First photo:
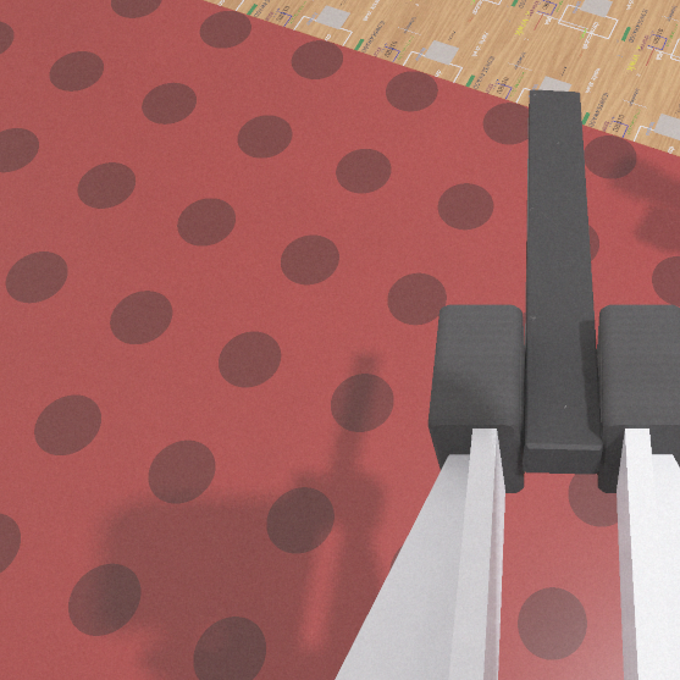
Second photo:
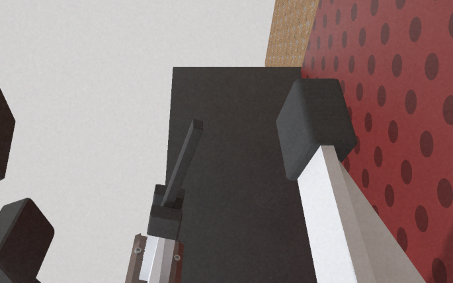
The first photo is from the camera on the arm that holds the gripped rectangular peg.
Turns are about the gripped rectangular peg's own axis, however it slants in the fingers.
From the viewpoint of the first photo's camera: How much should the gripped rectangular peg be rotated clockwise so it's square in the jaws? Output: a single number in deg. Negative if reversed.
-4.1
